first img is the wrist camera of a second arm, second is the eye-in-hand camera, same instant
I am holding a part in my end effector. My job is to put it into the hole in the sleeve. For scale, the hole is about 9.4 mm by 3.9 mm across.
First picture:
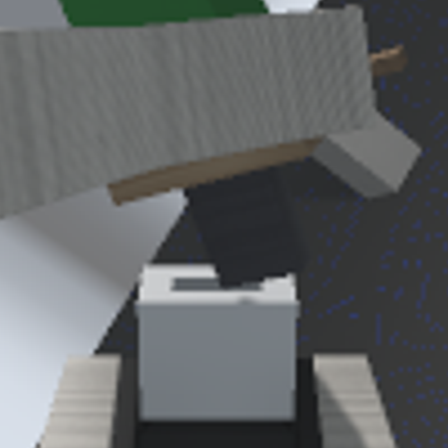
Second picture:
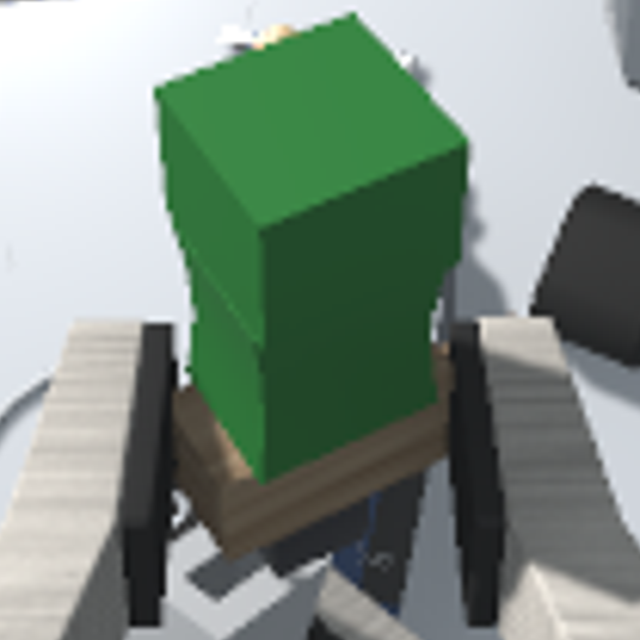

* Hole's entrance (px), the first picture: (217, 284)
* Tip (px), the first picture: (268, 273)
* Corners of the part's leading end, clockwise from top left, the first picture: (235, 274), (312, 258), (302, 273), (224, 289)
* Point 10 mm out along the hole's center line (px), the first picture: (217, 191)
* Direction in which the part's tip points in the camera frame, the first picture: [0.35, 0.84, 0.41]
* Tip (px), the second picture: (312, 544)
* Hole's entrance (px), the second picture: (233, 565)
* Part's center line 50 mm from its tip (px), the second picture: (309, 119)
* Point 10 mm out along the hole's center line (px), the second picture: (257, 479)
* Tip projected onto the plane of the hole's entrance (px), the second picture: (305, 566)
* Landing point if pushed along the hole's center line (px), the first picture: (267, 299)

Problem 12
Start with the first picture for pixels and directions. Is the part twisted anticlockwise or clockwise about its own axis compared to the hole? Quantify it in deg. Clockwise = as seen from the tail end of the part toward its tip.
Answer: Clockwise, 21 degrees

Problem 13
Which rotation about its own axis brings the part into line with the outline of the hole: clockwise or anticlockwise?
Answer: Anticlockwise

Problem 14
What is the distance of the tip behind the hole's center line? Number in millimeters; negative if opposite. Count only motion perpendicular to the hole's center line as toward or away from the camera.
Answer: -4

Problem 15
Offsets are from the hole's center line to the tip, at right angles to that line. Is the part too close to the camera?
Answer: Yes.

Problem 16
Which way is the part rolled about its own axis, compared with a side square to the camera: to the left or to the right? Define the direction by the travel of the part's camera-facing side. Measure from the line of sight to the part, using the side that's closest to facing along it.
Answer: Left

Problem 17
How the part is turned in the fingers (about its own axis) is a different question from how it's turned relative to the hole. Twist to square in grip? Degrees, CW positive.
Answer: +29°

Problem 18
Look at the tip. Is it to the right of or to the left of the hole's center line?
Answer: Right

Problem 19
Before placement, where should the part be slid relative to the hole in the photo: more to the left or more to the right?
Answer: It should be slid more to the left.
